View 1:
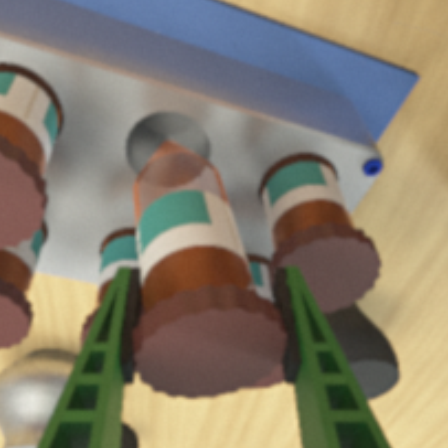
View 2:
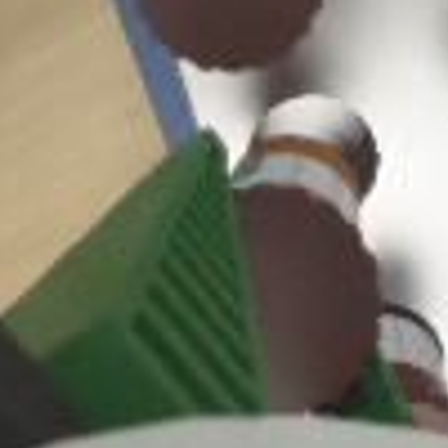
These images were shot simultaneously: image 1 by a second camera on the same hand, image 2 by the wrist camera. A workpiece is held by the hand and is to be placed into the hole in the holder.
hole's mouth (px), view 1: (168, 151)
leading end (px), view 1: (169, 149)
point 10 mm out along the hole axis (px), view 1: (168, 168)
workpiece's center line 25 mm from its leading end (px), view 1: (179, 196)
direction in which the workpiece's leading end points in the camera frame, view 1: [-0.14, -0.74, 0.66]
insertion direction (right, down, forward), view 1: [-0.03, -0.75, 0.67]
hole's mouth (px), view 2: (312, 161)
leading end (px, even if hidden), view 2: (298, 174)
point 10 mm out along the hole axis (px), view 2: (313, 177)
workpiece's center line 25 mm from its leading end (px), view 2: (291, 205)
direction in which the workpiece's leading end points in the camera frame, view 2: [0.08, -0.12, 0.99]
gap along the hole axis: 4 mm
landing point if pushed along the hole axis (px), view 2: (298, 168)
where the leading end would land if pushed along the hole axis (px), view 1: (169, 142)
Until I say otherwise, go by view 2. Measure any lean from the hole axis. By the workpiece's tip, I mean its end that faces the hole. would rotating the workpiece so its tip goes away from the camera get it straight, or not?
no
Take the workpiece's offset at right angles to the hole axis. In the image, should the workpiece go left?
No
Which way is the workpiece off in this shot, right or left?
It's off to the left.
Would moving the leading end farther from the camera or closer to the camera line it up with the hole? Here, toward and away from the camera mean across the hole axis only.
closer
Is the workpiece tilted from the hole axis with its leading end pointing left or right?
right
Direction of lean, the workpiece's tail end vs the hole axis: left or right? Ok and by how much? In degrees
3 degrees left
